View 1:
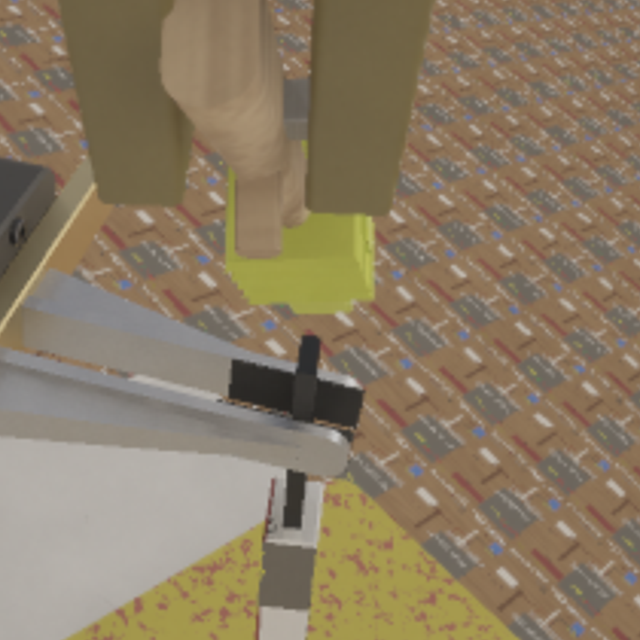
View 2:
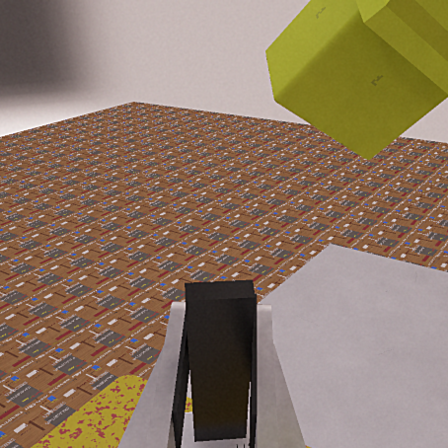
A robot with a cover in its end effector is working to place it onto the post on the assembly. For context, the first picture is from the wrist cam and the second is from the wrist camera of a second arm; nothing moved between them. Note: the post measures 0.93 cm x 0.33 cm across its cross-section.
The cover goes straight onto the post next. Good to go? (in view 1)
No. Swing the cover's tail end 9° right and 37° away from the camera, pivoting on its leading end. Turn it 4° clockwise, as seen from its tail end. Move the cover 0.9 mm left and 10.4 mm away from the camera. Then slide it straight on.

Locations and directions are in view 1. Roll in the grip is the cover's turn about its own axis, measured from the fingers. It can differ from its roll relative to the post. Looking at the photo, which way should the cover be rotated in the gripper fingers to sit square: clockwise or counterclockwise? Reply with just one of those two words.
clockwise
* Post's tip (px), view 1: (308, 354)
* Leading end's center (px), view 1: (323, 264)
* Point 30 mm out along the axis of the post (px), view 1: (322, 196)
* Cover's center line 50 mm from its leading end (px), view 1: (253, 112)
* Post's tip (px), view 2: (219, 290)
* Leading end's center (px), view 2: (317, 108)
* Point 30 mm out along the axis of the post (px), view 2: (219, 75)
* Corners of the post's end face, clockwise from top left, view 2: (184, 282), (252, 279), (255, 297), (185, 300)
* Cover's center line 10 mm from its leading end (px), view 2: (392, 37)
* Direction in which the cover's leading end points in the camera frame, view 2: [-0.63, 0.48, 0.61]
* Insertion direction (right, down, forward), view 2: [-0.04, 0.70, 0.72]
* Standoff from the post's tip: 25.7 mm
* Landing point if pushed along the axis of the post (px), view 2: (294, 280)
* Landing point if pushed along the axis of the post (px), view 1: (310, 400)
